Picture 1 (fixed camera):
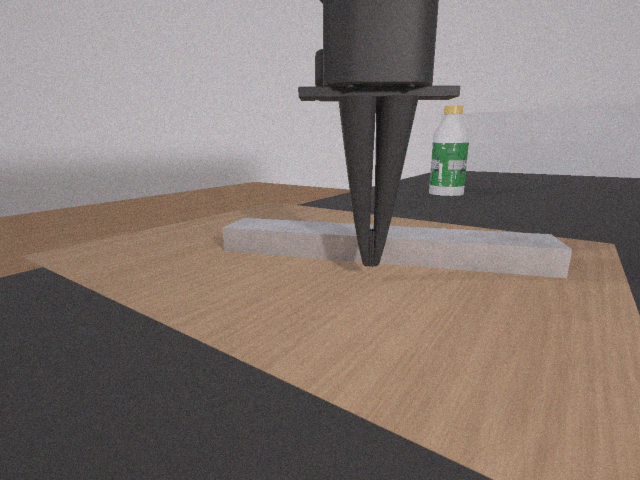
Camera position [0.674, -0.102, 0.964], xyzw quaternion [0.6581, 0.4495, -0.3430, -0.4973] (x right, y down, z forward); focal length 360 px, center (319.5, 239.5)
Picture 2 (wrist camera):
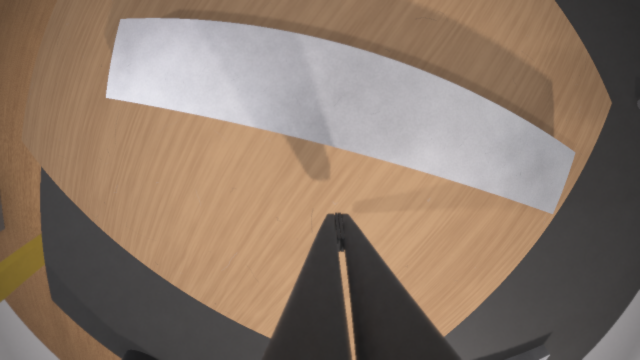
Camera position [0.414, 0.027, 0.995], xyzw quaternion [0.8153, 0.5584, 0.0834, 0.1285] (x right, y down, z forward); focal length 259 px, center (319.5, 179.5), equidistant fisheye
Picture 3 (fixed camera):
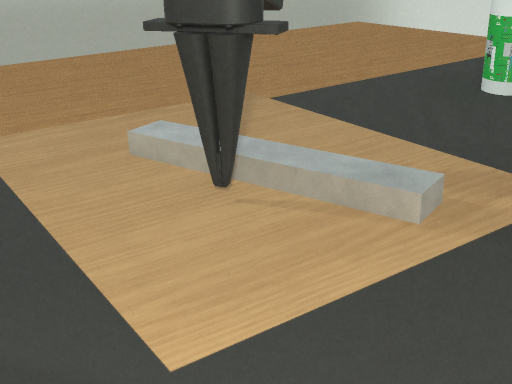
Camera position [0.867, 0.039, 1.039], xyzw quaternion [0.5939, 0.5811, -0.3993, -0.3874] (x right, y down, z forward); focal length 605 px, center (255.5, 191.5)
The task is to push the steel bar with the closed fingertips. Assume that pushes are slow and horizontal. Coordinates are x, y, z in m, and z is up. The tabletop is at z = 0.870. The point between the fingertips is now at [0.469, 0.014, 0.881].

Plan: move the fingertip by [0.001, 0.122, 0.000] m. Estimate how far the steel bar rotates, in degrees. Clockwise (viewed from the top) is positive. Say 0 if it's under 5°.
-14
